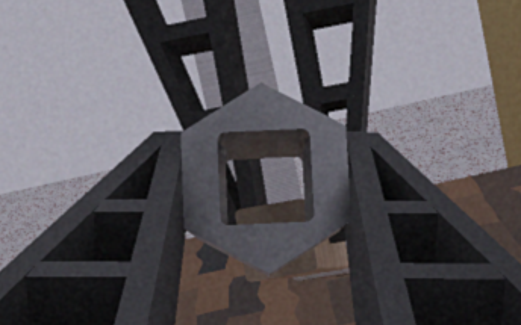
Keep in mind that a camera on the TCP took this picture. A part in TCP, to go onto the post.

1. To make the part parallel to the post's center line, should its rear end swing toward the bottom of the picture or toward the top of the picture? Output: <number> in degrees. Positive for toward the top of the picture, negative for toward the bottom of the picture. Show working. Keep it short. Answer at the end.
Leading end at (265, 196)
30 mm back along its center line: (265, 180)
If it were straight, that would be at (233, 185)
The difference has a component of 5.2 px toward the top of the picture
At about 6.92 px/mm, that's 5.2 / 6.92 = 0.8 mm
Its rear end leans asin(0.8 / 30) = 2° that way, so its leading end points toward the bottom of the picture
Answer: -2
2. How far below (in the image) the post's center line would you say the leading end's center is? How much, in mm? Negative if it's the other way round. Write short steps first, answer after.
Leading end at (265, 196), post at (276, 240)
Gap along the axis ≈ 6.0 mm
Pushed straight on, it lands at (270, 198)
Its miss has a component of 41.5 px toward the top of the picture
Scale that way ≈ 5.76 px/mm
Offset = 41.5 / 5.76 = 7.2 mm
Answer: -7.2
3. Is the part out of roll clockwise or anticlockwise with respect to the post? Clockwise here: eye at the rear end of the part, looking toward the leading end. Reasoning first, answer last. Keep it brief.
Across its leading end, its midline runs from (196, 199) to (333, 193)
Matched to the post, that would run from (197, 208) to (332, 185)
So it's rolled about 7° clockwise
Answer: Clockwise
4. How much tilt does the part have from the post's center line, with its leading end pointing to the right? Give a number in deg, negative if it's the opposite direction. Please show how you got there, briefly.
Leading end at (265, 196)
30 mm back along its center line: (265, 180)
If it were straight, that would be at (233, 185)
The difference has a component of 31.8 px to the right
At about 6.83 px/mm, that's 31.8 / 6.83 = 4.7 mm
Its rear end leans asin(4.7 / 30) = 9° that way, so its leading end points to the left
Answer: -9
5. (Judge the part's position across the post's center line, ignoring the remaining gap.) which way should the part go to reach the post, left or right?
right
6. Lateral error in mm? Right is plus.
-0.9 mm
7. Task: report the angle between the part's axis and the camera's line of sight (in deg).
5°
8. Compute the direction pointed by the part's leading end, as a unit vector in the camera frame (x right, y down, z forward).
[0.01, 0.18, 0.98]
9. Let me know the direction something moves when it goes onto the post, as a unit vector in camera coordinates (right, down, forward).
[0.16, 0.15, 0.97]
